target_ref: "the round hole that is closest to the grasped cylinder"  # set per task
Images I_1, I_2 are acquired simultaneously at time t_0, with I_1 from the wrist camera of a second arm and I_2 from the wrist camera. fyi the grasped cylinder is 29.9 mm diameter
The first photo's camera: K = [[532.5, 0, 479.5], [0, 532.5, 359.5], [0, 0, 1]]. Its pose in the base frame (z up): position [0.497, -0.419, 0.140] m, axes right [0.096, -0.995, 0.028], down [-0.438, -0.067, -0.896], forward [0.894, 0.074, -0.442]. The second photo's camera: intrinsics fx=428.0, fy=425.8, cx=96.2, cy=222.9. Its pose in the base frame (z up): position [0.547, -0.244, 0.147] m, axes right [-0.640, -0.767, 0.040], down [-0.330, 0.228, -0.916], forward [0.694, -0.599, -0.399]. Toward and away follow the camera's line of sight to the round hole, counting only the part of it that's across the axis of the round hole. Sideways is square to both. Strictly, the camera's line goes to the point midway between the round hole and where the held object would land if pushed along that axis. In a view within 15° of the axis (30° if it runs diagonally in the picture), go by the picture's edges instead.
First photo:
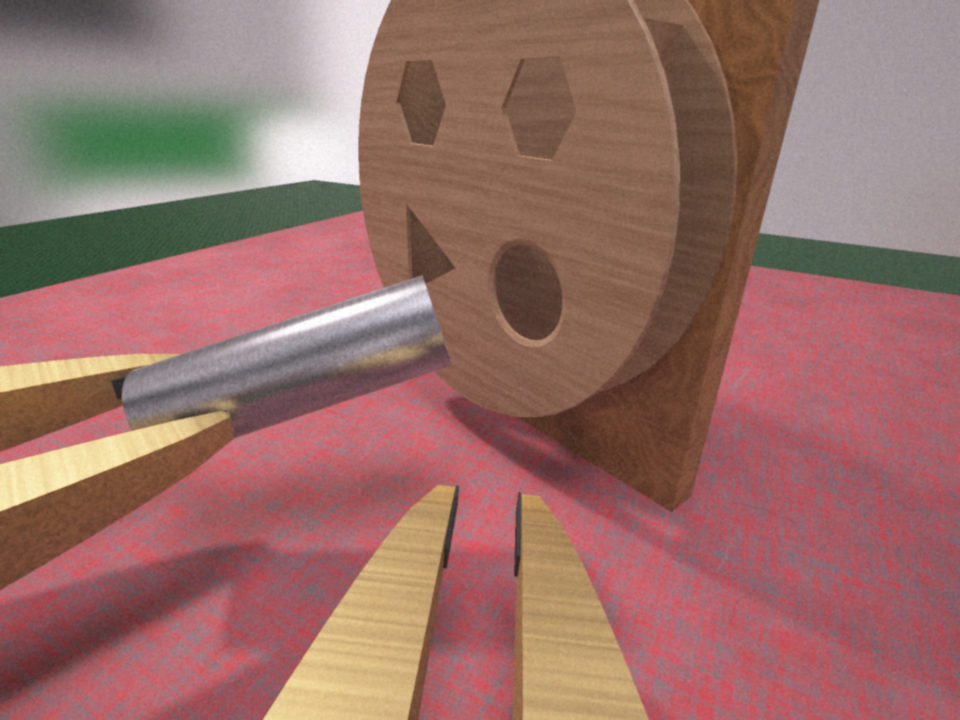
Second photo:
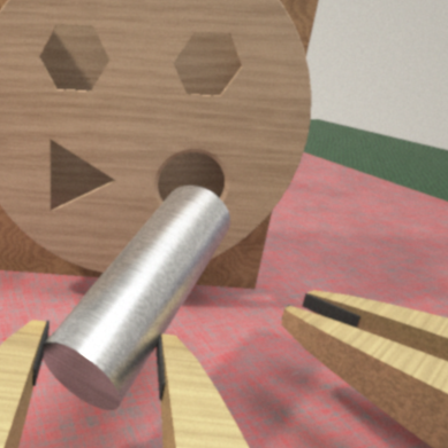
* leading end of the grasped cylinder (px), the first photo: [437, 320]
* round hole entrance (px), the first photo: [523, 294]
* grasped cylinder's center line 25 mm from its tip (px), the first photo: [361, 345]
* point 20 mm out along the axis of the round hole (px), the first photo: [480, 306]
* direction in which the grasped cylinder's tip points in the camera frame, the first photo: [0.95, -0.32, 0.04]
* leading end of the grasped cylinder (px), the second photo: [197, 214]
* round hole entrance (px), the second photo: [191, 185]
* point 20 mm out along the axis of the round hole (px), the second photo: [196, 198]
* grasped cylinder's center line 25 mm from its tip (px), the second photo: [172, 248]
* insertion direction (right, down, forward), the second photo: [0.08, -0.40, 0.92]
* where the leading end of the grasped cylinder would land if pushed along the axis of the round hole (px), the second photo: [187, 188]
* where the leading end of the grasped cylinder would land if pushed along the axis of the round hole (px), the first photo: [520, 298]
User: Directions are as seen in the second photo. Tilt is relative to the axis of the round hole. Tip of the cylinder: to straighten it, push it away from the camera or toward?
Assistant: Away
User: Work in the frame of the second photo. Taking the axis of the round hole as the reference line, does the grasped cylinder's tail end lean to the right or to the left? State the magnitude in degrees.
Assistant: 34° left
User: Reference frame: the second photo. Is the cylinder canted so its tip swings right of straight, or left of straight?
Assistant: Right
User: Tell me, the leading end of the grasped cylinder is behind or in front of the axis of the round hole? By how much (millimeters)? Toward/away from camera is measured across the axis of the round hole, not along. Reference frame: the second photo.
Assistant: 1 mm behind
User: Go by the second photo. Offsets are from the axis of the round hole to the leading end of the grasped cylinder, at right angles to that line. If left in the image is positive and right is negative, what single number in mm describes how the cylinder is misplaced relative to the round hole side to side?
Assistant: +2 mm
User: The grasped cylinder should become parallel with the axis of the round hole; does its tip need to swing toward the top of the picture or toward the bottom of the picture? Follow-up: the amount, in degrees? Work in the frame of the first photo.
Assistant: 3° down
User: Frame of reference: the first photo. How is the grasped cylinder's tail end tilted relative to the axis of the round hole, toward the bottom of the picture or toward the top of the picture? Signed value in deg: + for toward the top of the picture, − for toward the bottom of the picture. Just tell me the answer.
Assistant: -3
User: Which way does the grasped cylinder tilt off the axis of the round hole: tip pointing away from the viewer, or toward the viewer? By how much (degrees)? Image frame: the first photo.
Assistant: 34° toward
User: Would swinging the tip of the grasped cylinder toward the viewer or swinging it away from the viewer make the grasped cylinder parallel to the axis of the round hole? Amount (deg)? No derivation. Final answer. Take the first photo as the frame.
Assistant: 34° away
